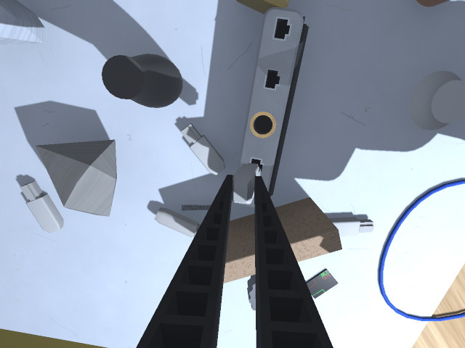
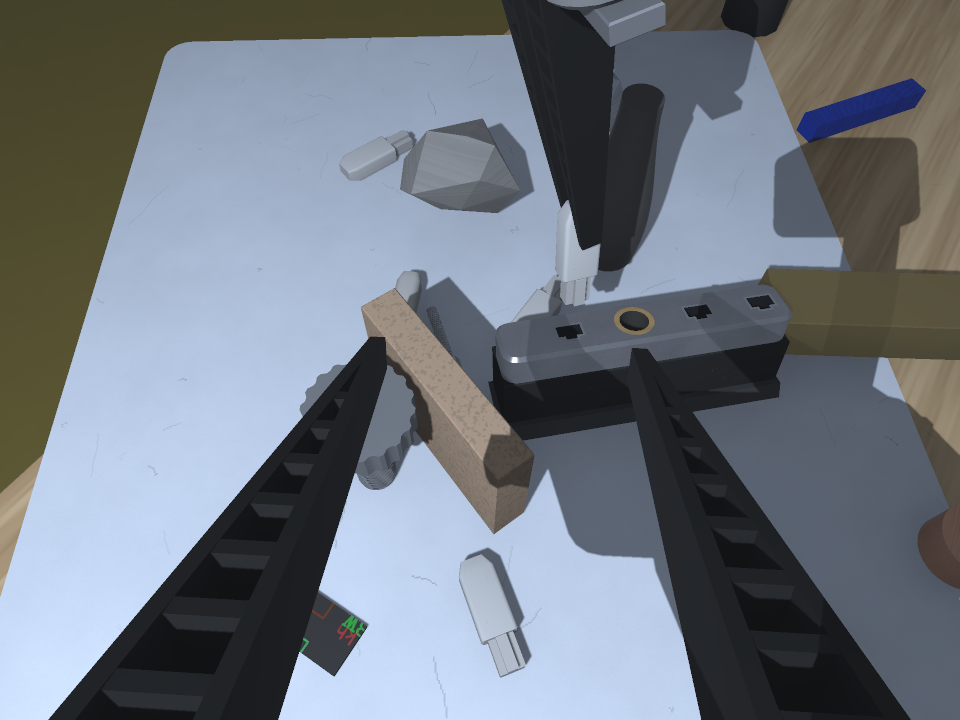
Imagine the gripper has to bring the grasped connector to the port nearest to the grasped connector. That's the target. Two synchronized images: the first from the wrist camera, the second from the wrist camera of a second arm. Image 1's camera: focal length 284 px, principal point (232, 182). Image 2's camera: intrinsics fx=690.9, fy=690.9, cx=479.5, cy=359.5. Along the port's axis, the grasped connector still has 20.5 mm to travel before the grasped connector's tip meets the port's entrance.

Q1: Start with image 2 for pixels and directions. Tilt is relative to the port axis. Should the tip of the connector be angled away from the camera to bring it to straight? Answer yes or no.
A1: yes
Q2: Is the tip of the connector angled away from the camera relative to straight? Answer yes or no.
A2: no
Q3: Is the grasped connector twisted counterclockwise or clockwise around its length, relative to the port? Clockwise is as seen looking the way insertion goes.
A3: counterclockwise
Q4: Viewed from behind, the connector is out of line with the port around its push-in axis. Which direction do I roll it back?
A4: Clockwise
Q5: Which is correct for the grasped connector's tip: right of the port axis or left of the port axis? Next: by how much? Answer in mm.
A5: 1 mm right
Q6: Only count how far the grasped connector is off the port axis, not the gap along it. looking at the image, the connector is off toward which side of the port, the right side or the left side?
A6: the right side
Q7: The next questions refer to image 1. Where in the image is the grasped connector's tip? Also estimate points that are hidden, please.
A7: (252, 171)
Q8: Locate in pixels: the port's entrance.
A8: (254, 166)
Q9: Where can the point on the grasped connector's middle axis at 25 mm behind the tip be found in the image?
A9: (247, 180)
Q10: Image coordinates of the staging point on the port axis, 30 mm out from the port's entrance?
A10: (251, 176)
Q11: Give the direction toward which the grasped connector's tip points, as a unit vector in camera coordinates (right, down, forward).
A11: [0.20, -0.27, 0.94]
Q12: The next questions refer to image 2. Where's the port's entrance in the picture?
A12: (569, 330)
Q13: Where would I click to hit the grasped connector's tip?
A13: (574, 298)
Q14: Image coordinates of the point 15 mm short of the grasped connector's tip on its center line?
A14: (576, 272)
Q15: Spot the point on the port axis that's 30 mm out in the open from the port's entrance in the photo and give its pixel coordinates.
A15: (573, 282)
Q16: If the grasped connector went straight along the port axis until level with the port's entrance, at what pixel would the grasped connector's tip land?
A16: (571, 330)
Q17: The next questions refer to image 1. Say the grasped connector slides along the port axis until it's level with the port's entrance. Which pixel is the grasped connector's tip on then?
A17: (255, 165)
